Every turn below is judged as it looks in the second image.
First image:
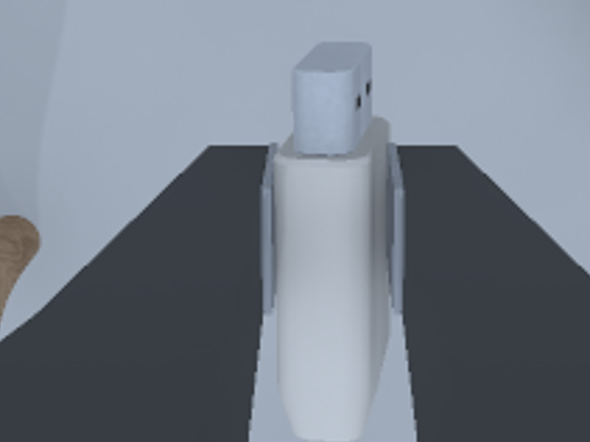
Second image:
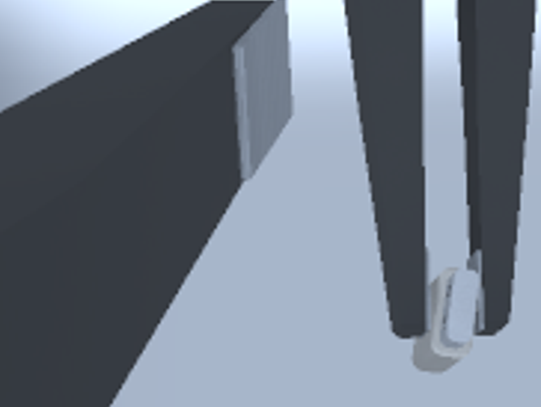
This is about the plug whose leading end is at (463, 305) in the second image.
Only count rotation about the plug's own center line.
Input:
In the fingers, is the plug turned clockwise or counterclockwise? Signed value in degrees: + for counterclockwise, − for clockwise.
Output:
-9

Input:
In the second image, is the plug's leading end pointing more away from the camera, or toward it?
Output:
toward
